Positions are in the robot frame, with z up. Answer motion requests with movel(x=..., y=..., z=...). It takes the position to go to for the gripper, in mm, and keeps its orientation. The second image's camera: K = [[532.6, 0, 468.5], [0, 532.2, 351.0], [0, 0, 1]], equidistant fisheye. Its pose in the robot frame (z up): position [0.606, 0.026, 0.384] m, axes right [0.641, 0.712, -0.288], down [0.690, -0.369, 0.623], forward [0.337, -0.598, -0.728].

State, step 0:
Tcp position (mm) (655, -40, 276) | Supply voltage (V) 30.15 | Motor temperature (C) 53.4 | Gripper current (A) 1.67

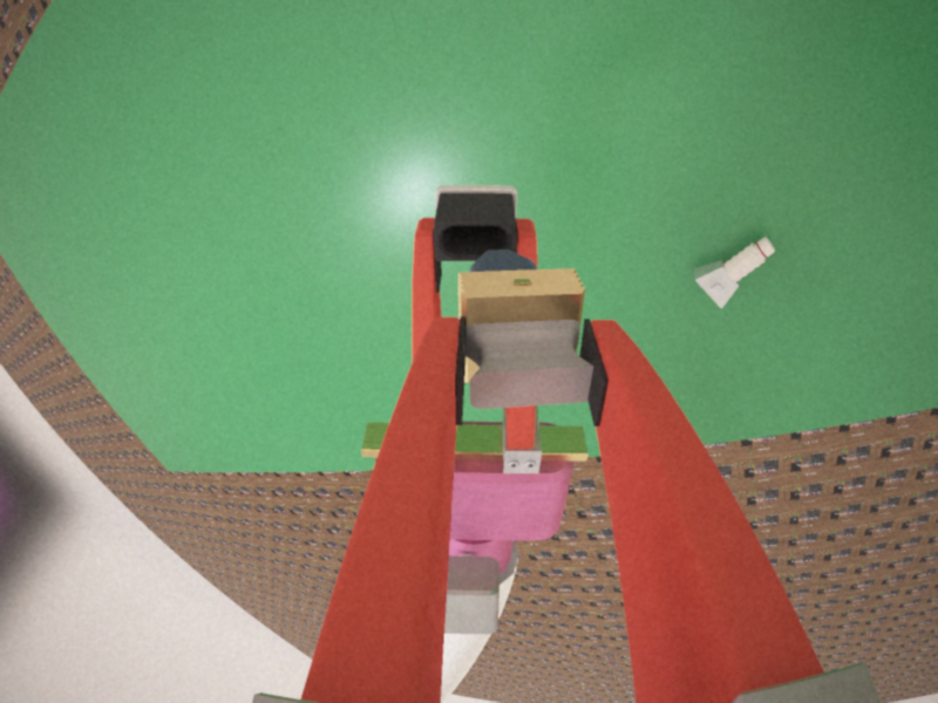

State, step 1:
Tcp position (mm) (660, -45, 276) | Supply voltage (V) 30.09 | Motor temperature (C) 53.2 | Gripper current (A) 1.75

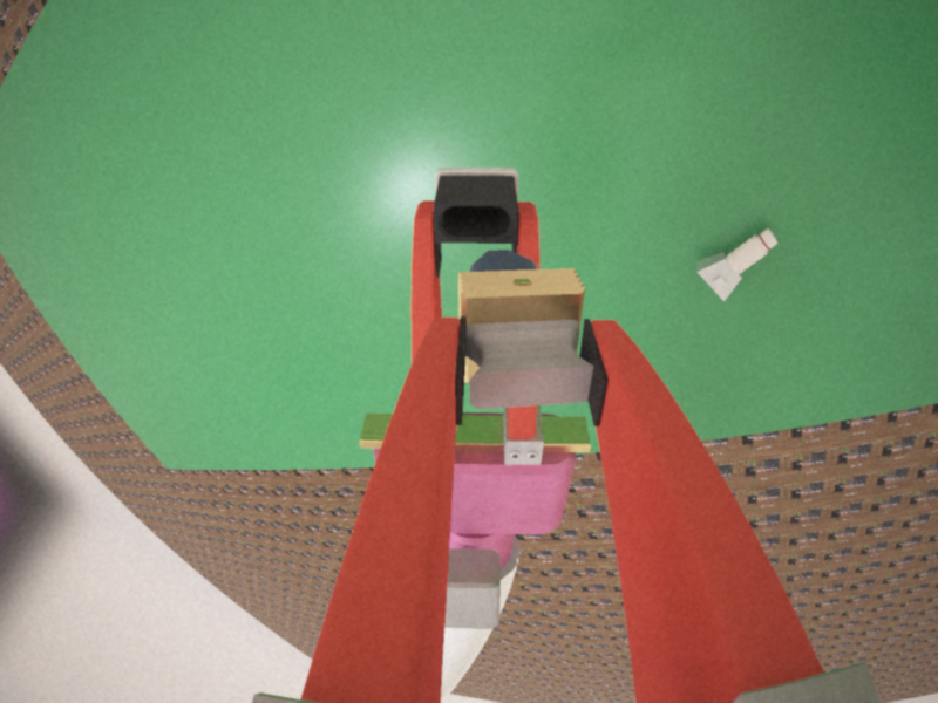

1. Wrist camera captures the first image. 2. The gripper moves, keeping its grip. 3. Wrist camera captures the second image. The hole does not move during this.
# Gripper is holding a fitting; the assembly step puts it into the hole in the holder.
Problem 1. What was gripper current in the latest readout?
1.75 A
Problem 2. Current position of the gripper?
(660, -45, 276)
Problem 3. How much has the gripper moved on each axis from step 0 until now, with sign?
(5, -5, 0)
